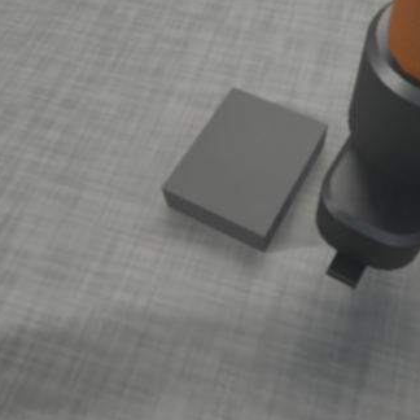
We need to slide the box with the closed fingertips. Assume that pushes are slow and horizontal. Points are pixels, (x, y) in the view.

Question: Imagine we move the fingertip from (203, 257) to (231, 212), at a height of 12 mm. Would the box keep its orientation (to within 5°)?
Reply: Yes
